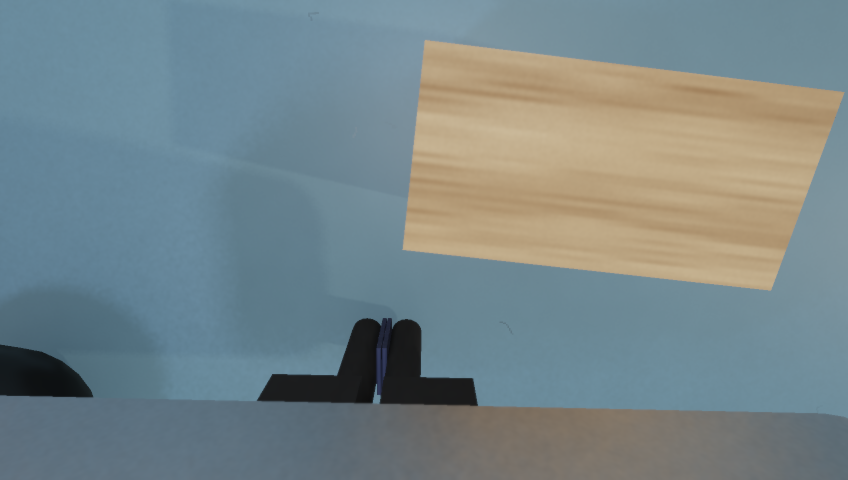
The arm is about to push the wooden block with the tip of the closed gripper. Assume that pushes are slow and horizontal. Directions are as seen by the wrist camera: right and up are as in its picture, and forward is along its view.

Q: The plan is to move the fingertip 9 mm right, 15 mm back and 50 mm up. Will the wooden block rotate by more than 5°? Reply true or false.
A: true

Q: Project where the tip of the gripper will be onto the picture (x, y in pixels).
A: [418, 159]

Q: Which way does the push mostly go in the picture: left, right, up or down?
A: up

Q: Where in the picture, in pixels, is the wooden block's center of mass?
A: [568, 160]

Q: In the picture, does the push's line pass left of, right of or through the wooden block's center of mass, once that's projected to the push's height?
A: Left of it
